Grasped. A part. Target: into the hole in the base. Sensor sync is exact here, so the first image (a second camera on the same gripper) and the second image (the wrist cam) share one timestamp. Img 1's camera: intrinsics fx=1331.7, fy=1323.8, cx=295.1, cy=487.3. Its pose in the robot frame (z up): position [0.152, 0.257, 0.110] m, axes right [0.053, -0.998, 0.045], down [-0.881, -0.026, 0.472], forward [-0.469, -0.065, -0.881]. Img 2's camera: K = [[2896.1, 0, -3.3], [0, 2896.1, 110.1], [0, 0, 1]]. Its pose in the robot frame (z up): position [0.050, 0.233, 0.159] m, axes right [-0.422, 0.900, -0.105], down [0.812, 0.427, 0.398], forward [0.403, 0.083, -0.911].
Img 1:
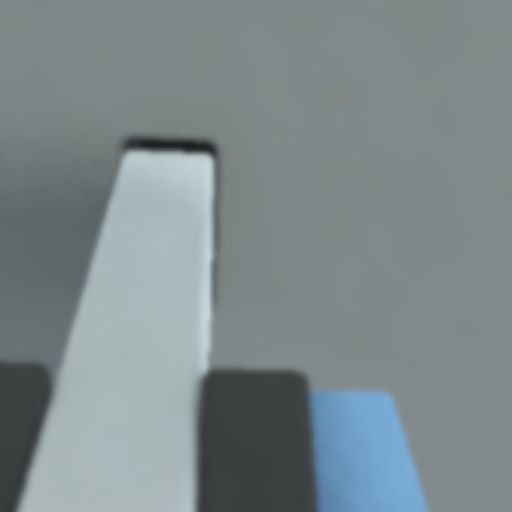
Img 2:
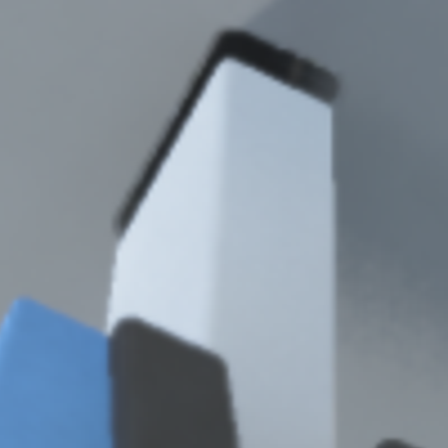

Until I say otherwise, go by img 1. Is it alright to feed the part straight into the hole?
Yes. It's lined up and straight, so guide it straight in.
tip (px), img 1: (167, 240)
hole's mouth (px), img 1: (168, 229)
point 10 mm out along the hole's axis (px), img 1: (163, 266)
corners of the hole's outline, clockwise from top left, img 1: (120, 138), (216, 142), (212, 315), (122, 312)
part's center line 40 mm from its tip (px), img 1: (136, 452)
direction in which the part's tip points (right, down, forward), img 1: [-0.04, -0.47, 0.88]
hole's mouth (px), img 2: (227, 158)
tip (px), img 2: (223, 184)
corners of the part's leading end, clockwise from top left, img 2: (224, 56), (336, 109), (221, 307), (113, 256)
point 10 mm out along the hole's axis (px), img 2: (222, 229)
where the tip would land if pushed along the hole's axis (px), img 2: (225, 159)
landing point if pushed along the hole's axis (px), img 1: (169, 228)
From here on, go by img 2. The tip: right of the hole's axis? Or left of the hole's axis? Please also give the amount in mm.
0 mm
